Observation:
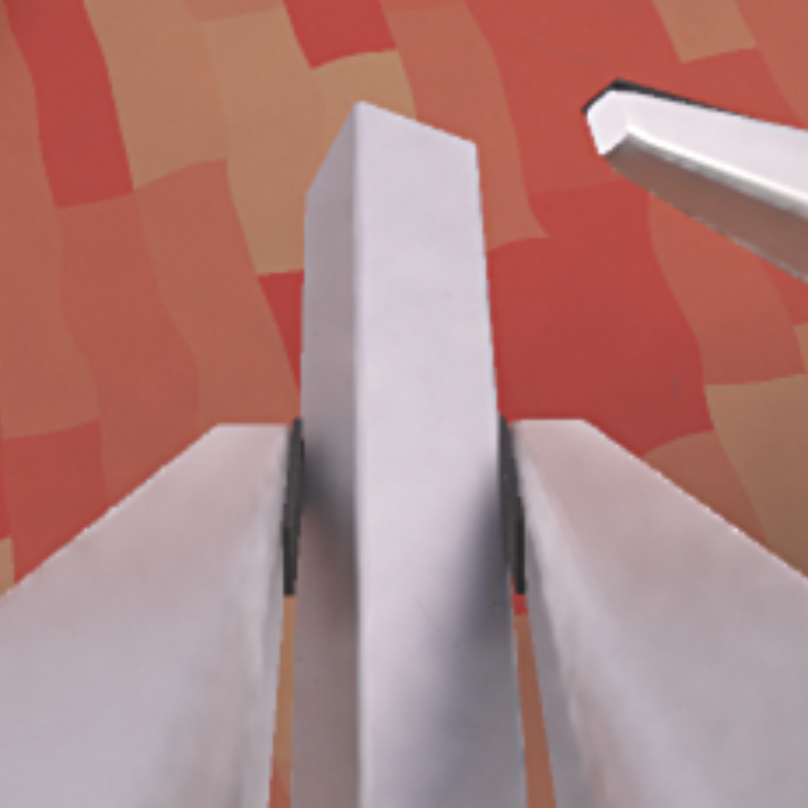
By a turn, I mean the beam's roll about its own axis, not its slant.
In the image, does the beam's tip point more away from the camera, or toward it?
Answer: away

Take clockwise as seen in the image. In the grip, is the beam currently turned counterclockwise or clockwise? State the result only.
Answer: clockwise

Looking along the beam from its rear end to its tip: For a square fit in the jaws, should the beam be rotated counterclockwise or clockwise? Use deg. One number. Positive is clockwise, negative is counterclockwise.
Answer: -25

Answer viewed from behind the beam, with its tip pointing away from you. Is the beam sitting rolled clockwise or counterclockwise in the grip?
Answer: clockwise
